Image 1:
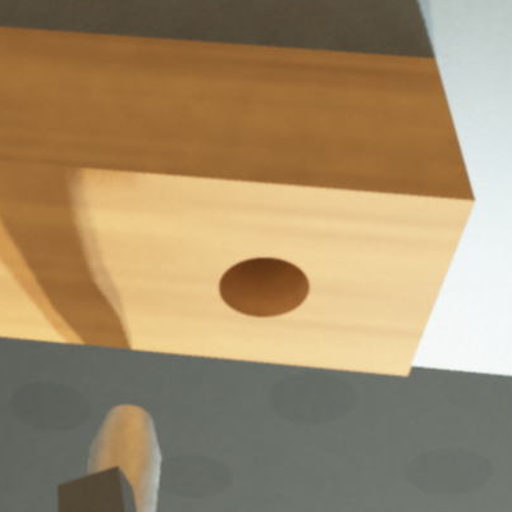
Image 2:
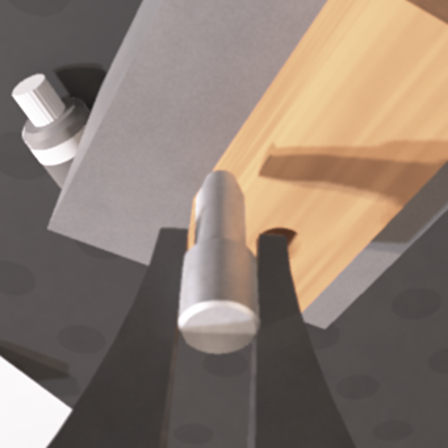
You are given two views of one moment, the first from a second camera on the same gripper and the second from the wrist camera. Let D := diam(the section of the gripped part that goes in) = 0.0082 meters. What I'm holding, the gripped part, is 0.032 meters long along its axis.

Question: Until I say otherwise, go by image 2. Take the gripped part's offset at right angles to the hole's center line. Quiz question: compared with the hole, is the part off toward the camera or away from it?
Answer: Toward it
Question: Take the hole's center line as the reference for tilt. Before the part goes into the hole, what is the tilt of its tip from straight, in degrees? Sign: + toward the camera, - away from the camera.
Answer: -2°
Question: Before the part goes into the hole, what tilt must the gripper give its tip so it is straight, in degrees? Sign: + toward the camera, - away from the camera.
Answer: +2°
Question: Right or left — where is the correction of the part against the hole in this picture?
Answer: Right
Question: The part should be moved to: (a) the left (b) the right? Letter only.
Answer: b
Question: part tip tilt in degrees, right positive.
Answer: -3
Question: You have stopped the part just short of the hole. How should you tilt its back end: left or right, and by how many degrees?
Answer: Left, 3°
